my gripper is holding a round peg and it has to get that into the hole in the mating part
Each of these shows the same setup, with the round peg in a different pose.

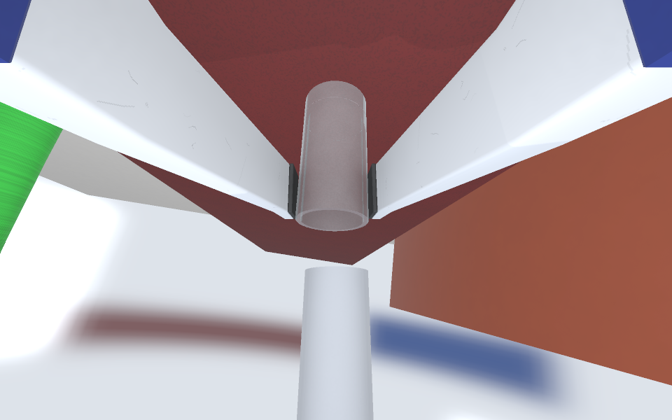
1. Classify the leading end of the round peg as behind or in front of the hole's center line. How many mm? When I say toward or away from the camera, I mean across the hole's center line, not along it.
0.2 mm behind
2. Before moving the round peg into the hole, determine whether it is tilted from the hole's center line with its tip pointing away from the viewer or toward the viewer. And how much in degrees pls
1° away
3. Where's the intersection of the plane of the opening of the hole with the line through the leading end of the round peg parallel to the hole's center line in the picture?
(337, 221)
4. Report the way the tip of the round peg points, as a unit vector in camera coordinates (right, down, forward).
[0.01, -0.93, 0.37]

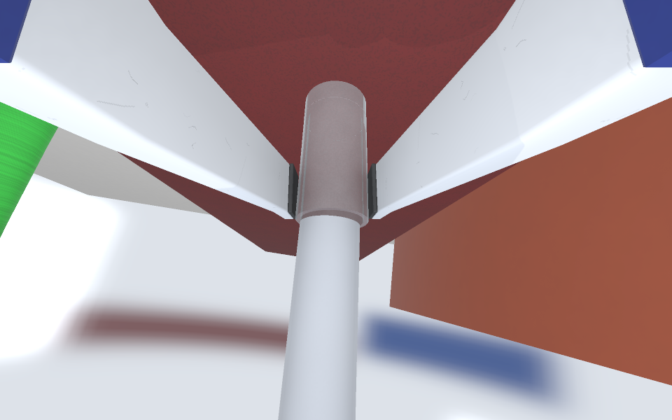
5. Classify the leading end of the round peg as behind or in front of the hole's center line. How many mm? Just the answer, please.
2.1 mm in front
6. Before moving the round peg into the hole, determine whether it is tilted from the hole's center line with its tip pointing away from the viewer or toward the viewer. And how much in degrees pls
1° toward
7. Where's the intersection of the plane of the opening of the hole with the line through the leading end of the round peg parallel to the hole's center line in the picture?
(330, 219)
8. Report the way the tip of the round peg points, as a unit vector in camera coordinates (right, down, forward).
[0.06, -0.94, 0.34]

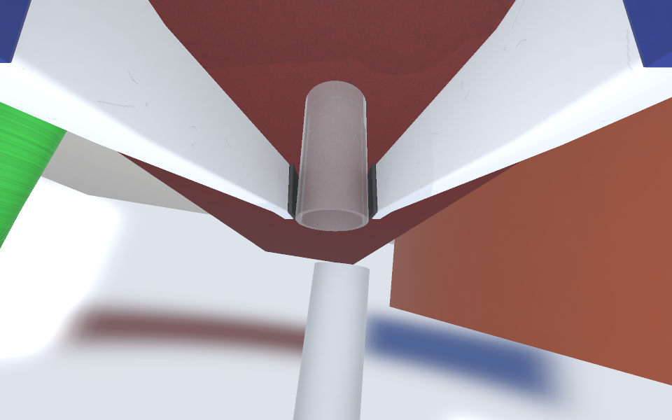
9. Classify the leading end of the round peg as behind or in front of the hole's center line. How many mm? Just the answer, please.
16.2 mm behind
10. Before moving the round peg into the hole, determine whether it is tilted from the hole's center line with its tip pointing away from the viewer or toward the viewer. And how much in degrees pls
1° toward
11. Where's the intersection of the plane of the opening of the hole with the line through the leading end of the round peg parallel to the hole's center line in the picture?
(342, 230)
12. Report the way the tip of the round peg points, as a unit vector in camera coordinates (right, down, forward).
[0.11, -0.94, 0.33]

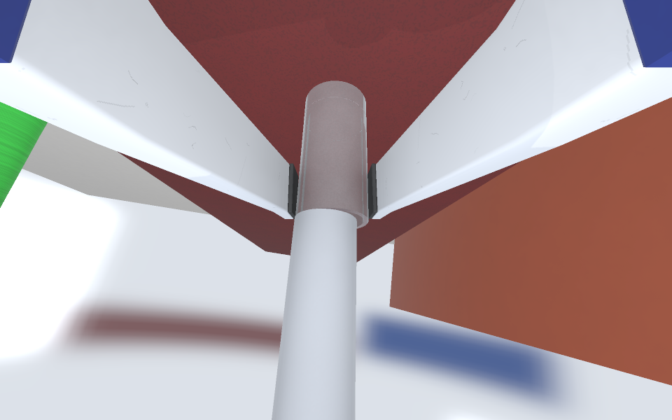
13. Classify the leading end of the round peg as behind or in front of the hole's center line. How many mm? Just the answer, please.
6.8 mm in front
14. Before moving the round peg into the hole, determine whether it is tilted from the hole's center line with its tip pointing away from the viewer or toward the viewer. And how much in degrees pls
2° away
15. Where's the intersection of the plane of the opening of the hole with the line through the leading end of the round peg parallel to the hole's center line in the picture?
(326, 216)
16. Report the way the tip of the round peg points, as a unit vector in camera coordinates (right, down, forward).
[0.04, -0.92, 0.39]

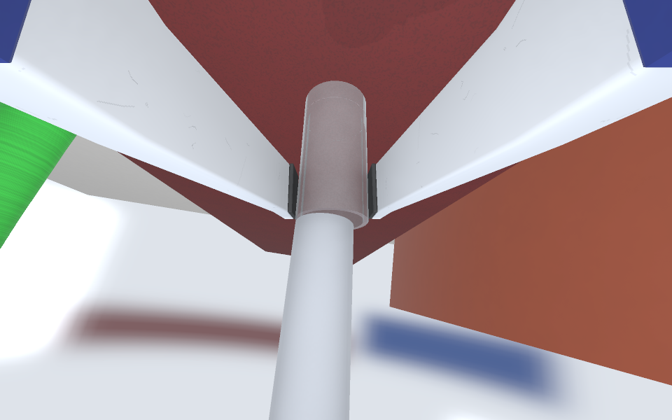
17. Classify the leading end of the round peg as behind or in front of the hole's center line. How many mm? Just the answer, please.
1.7 mm behind
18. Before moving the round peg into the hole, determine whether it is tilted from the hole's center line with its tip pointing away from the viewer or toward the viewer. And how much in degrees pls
5° away
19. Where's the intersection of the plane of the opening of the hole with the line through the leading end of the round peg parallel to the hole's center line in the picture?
(324, 221)
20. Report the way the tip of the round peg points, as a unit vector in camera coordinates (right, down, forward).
[0.05, -0.90, 0.44]

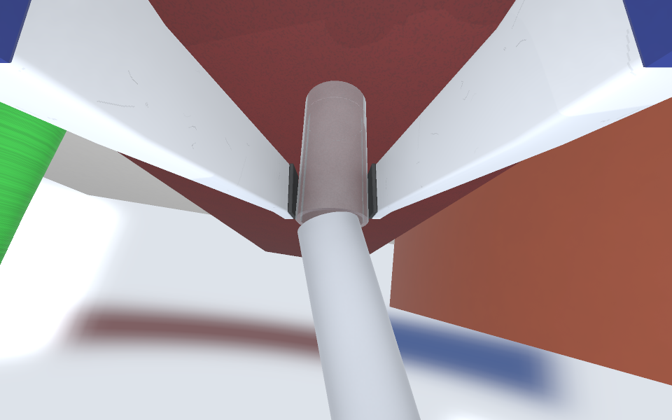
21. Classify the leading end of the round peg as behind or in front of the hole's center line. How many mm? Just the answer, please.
6.1 mm in front
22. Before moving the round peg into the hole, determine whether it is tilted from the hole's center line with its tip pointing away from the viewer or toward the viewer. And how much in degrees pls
7° away
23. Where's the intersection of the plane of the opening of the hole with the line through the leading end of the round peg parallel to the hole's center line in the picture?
(328, 217)
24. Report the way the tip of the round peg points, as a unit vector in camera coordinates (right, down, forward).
[-0.23, -0.87, 0.44]

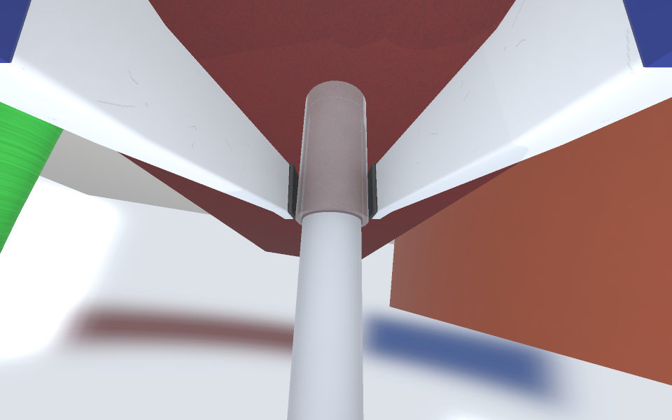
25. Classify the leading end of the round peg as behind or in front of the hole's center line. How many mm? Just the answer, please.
0.0 mm
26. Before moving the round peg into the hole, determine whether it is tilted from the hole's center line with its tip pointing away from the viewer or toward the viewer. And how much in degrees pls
0°
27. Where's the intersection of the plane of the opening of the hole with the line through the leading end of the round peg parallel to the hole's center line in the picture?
(332, 221)
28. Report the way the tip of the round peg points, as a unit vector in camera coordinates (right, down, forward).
[0.03, -0.93, 0.36]

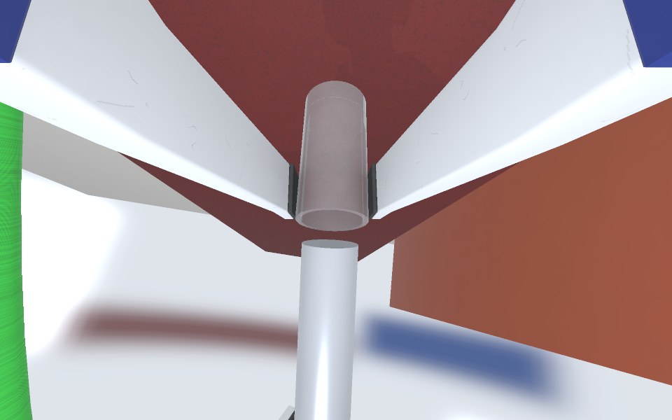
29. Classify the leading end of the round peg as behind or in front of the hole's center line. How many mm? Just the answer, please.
8.5 mm behind
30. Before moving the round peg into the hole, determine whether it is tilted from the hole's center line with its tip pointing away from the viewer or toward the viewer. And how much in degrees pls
22° toward
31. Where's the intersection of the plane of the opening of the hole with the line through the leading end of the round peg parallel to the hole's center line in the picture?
(330, 225)
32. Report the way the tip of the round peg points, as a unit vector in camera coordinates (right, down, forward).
[0.04, -1.00, -0.02]
